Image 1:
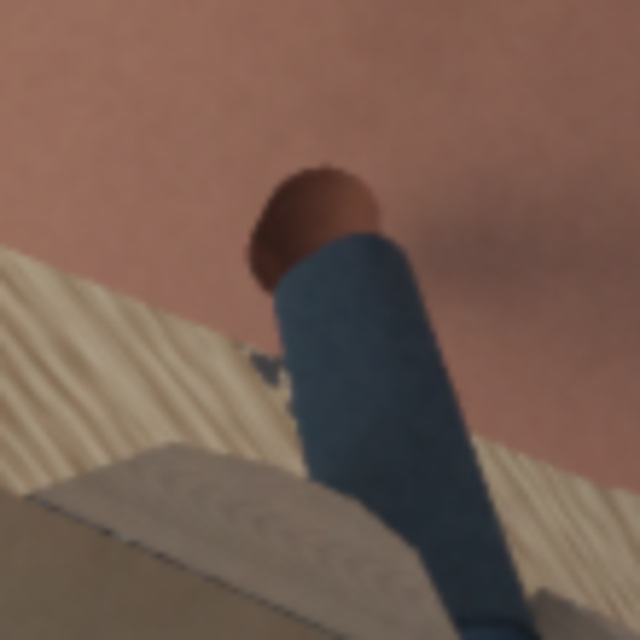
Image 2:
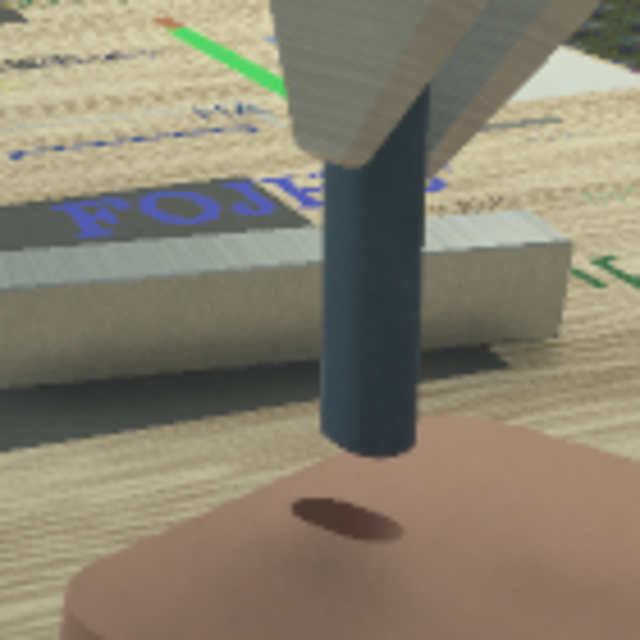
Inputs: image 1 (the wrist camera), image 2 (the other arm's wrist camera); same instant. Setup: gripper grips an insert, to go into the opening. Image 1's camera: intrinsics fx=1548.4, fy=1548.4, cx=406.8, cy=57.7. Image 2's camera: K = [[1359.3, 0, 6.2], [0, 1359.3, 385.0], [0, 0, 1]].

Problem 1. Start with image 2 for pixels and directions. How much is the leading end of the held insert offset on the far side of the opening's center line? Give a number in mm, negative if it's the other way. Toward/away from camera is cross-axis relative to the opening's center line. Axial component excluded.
-1.9
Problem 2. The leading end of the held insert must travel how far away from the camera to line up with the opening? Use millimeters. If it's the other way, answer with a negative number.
1.9
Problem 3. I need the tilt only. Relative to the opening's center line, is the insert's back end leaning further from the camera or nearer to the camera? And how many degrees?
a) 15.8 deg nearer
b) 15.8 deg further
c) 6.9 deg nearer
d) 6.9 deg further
c
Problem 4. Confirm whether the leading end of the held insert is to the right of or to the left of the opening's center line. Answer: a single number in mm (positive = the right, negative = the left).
0.5
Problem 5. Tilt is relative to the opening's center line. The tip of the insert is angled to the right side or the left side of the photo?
It is angled to the right side.
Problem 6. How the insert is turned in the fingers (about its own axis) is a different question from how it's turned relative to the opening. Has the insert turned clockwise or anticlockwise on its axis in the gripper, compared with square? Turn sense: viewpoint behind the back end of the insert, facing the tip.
clockwise
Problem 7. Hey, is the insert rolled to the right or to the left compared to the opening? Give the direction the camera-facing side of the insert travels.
left
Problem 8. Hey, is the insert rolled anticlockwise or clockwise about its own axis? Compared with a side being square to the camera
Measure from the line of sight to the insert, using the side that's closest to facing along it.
anticlockwise
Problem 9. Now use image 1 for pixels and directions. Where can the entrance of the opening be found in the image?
(314, 237)
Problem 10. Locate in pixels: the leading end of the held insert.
(341, 285)
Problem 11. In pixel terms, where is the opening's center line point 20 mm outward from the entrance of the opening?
(321, 342)
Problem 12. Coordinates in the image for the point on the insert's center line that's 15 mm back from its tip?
(372, 400)
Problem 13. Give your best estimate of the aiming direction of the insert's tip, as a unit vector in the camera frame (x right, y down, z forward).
[-0.19, -0.43, 0.88]
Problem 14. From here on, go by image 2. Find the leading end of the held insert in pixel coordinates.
(367, 439)
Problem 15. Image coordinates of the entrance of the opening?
(346, 519)
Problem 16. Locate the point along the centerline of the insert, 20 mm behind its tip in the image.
(371, 273)
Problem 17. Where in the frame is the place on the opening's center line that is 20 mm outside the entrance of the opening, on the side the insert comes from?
(378, 359)
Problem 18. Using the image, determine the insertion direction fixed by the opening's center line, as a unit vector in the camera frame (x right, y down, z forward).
[-0.11, 0.95, 0.30]
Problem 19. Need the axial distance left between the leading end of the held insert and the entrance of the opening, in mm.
10.9
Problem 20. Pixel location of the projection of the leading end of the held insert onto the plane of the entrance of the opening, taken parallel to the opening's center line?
(350, 525)
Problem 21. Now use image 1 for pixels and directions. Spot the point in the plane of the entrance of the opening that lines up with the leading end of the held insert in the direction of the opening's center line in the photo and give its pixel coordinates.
(336, 233)
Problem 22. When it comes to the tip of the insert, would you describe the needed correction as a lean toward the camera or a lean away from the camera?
Away
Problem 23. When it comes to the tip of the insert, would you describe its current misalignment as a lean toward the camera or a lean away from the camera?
Toward
